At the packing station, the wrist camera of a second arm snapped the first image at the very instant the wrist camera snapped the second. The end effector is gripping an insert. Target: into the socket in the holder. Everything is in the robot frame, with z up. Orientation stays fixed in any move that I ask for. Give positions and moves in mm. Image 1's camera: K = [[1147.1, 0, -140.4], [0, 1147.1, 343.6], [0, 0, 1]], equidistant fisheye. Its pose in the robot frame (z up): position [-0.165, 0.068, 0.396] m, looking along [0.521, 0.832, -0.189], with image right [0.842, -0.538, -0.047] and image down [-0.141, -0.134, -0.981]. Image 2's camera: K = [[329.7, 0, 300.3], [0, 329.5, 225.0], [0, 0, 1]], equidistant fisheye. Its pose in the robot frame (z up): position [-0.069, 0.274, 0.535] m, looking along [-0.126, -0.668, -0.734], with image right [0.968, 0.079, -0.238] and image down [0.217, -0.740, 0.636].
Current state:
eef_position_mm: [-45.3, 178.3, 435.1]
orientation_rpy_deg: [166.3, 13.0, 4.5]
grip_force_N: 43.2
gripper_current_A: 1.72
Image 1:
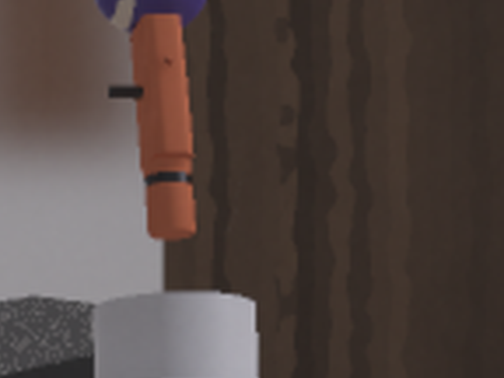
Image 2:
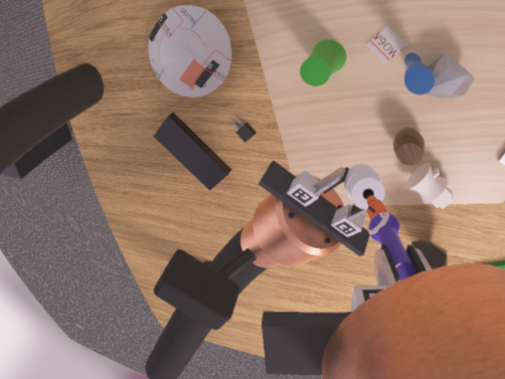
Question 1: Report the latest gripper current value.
1.72 A

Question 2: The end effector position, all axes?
[-45.3, 178.3, 435.1]

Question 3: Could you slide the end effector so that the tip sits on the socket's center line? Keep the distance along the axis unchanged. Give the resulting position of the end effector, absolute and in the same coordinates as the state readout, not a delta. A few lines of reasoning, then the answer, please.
Now at [-45.3, 178.3, 435.1]
Move by [0.0, 0.1, 0.0]
x: -45.3 + 0.0 = -45.3
y: 178.3 + 0.1 = 178.4
z: 435.1 + 0.0 = 435.1
Answer: [-45.3, 178.4, 435.1]
